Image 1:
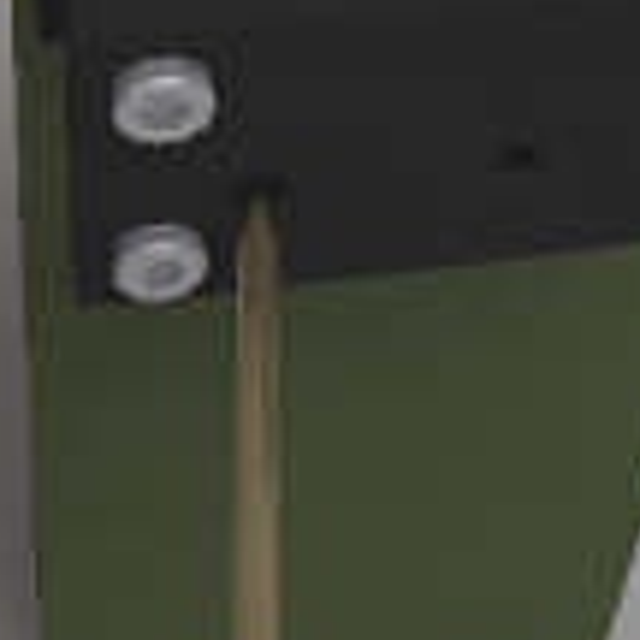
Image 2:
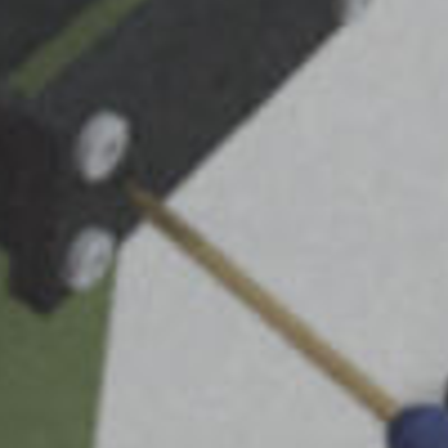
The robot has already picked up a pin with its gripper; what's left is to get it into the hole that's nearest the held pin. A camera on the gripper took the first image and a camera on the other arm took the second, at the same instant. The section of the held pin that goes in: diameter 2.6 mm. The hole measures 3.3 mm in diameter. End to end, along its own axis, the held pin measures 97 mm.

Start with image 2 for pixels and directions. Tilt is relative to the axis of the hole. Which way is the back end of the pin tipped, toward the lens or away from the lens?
Toward the lens

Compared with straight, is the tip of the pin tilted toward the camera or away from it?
The tip is tilted 4° away from the camera.

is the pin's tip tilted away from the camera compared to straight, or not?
yes

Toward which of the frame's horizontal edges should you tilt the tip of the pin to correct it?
Toward the bottom edge

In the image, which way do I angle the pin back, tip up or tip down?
Tip down
